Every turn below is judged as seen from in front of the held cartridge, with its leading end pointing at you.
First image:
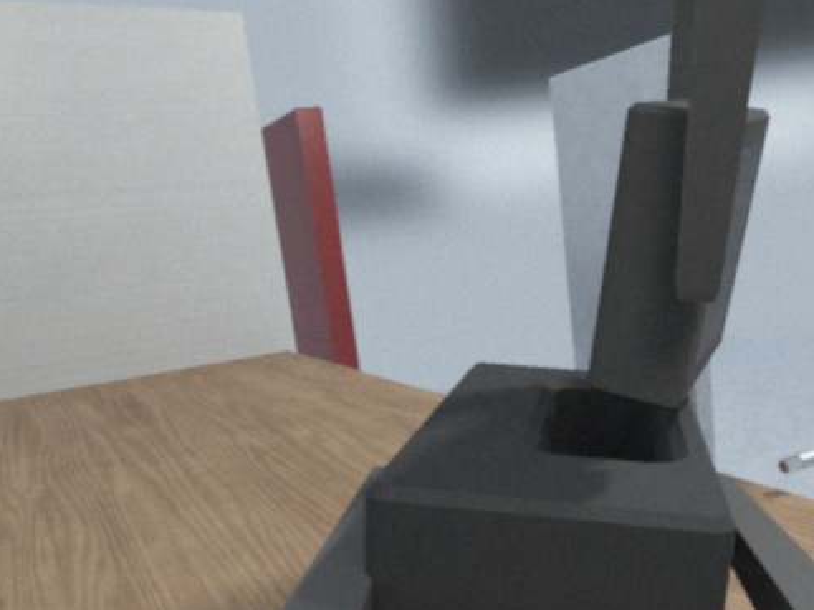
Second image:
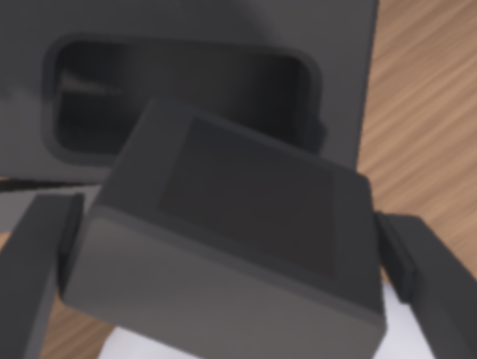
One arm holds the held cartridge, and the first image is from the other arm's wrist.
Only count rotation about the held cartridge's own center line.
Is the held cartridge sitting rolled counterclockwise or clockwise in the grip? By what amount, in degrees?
Counterclockwise, 16°
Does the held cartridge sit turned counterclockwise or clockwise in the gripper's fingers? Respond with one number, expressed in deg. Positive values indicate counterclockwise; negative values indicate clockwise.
16
